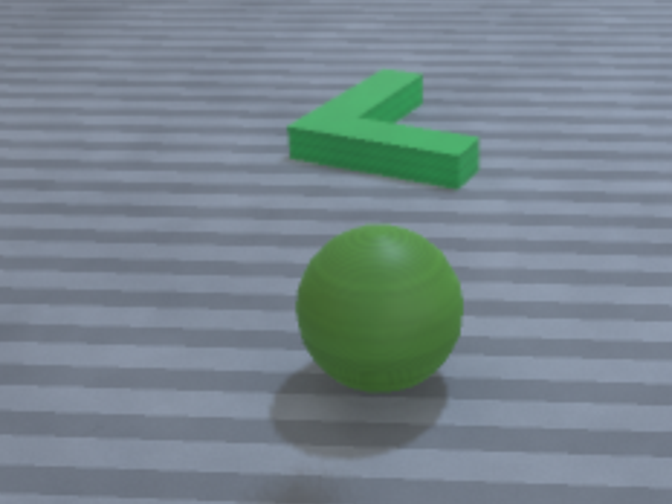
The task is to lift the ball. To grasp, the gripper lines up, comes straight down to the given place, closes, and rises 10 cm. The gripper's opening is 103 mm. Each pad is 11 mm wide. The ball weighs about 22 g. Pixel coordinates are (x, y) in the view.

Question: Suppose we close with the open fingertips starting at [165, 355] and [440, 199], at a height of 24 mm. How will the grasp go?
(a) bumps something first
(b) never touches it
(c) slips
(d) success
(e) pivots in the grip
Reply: c
